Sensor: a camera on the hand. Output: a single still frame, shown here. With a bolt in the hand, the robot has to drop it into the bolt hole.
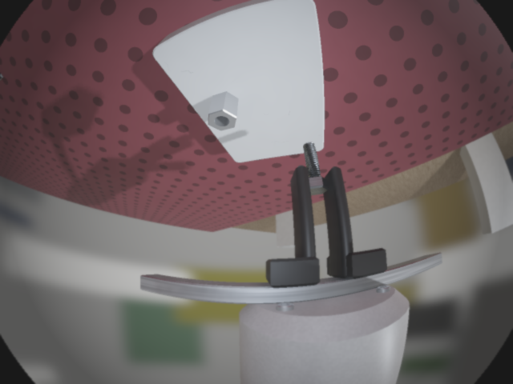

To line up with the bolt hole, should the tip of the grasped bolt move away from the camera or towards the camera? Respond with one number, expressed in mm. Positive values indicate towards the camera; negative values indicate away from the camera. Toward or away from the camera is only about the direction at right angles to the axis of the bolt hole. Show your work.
Tip at (308, 145), bolt hole at (221, 121)
Gap along the axis ≈ 6.5 mm
Pushed straight in, it lands at (306, 134)
Its miss has a component of 17.3 px away from the camera
Scale that way ≈ 1.44 px/mm
Offset = 17.3 / 1.44 = 12.0 mm
Answer: 12.0
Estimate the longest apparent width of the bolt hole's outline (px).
15 px
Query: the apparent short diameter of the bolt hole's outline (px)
10 px
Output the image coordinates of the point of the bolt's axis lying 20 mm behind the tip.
(315, 184)
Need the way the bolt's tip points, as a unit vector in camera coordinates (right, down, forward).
[-0.01, -0.93, 0.38]
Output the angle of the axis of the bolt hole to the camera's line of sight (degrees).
47°
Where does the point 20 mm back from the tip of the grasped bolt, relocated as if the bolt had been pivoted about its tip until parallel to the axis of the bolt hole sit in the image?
(315, 184)
